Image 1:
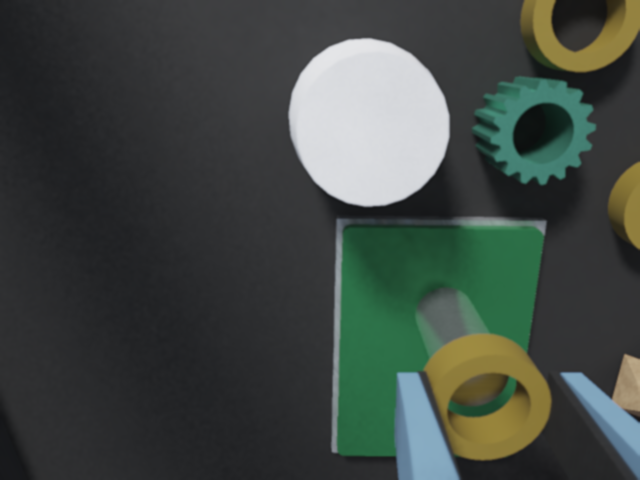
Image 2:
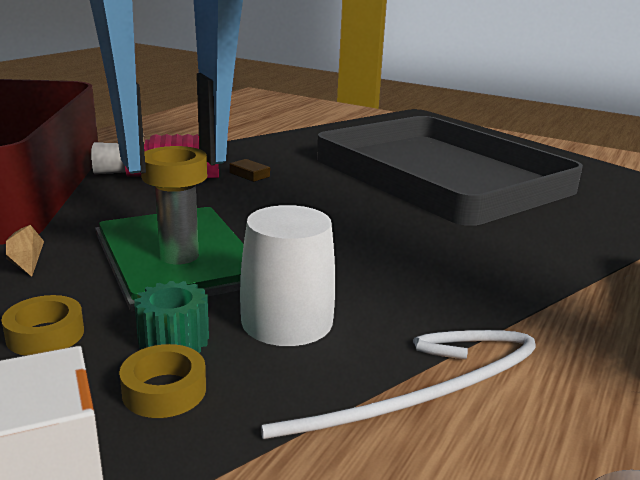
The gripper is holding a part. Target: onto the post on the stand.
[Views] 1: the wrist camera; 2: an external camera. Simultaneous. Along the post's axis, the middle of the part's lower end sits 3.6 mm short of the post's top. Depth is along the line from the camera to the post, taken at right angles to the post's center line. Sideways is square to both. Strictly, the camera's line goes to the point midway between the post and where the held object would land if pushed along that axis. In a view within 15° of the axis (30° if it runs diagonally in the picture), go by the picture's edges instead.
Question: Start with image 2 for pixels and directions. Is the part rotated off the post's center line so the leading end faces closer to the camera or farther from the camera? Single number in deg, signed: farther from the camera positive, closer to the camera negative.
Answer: 0
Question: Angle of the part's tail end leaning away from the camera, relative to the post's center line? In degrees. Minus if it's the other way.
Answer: 0
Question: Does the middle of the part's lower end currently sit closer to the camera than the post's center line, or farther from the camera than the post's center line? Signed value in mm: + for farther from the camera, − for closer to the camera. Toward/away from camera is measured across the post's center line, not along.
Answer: +0.4
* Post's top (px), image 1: (473, 375)
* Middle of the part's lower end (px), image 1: (477, 384)
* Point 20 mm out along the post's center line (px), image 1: (495, 421)
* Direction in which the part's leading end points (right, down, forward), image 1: [-0.01, -0.32, 0.95]
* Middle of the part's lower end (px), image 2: (174, 177)
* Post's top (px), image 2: (175, 184)
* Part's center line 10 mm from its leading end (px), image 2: (173, 157)
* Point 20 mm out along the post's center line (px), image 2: (173, 144)
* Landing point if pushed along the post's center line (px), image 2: (175, 184)
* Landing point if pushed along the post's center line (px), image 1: (473, 377)
